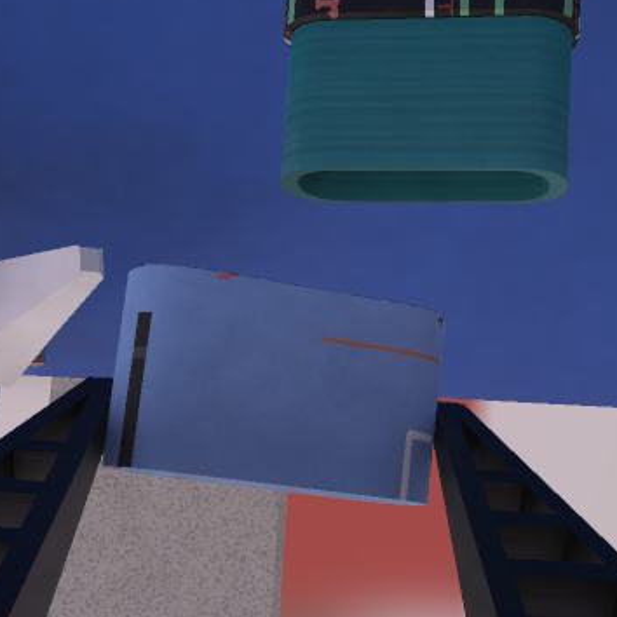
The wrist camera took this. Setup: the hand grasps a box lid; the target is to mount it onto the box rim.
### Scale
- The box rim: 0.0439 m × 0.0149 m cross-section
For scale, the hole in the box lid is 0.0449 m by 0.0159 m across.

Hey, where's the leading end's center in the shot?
(290, 298)
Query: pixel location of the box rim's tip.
(421, 186)
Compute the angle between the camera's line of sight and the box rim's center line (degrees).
70°
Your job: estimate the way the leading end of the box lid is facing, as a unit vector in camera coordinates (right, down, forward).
[0.11, -0.98, 0.14]
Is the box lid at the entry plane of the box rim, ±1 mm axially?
no
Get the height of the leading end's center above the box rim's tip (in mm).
17.8 mm
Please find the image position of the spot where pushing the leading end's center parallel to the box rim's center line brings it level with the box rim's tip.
(298, 188)
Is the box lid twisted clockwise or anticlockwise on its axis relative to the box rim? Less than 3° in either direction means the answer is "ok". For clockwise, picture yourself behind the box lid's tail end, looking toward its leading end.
clockwise
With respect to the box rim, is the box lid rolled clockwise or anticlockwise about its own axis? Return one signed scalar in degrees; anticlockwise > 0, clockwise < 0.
-25
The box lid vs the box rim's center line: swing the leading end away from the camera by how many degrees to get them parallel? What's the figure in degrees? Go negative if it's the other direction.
1
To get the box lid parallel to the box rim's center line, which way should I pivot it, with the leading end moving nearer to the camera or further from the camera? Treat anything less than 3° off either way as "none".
none
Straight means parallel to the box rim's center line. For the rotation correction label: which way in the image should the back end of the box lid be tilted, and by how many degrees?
Right, 3°
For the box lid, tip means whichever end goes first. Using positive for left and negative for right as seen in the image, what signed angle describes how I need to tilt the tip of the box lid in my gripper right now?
3°
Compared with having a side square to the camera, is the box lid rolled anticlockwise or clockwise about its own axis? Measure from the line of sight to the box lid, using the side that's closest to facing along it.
clockwise
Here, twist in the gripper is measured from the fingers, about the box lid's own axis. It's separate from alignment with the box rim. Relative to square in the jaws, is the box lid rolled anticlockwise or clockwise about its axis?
clockwise
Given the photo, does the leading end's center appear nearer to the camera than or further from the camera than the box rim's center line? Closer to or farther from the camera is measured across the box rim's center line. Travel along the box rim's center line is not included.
further
